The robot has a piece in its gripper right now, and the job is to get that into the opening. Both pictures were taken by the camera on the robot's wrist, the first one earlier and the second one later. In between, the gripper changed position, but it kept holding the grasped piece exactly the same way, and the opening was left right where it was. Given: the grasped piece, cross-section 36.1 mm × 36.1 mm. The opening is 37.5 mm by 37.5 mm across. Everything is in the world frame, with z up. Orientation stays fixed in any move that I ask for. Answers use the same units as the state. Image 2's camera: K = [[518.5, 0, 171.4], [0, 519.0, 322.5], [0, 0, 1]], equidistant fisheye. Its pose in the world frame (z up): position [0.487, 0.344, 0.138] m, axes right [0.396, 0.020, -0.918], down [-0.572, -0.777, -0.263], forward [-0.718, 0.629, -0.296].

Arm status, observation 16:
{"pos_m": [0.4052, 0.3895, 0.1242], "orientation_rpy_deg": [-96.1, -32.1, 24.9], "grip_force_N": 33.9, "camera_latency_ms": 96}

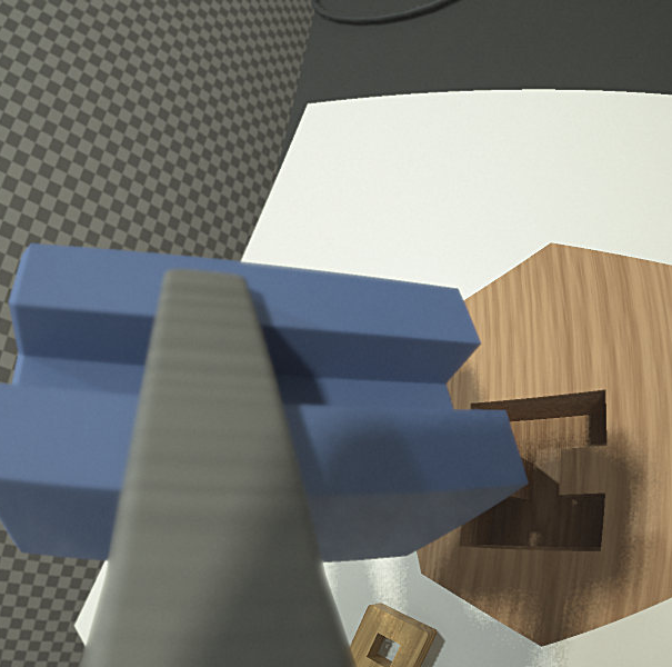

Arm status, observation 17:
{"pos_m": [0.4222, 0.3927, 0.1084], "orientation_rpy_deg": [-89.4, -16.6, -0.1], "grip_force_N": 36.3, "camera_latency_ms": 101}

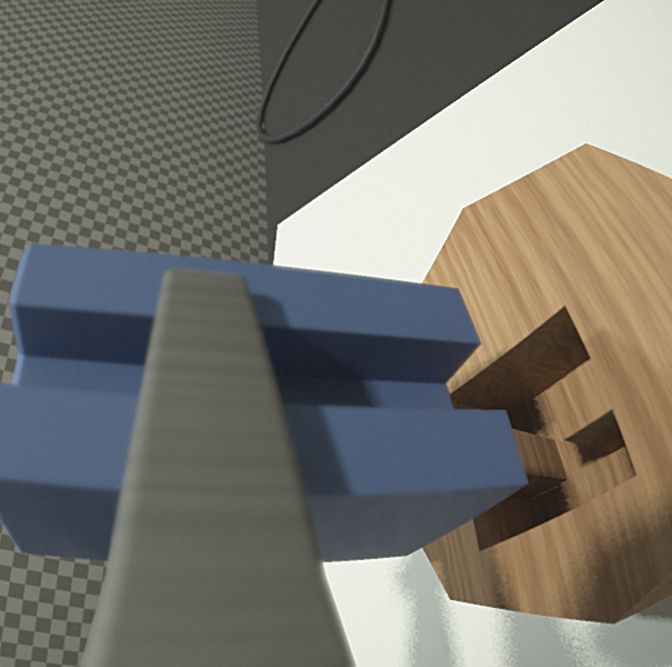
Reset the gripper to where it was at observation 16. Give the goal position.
[0.4052, 0.3895, 0.1242]

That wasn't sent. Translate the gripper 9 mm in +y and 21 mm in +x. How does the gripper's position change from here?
[0.0210, 0.0090, 0.0000]
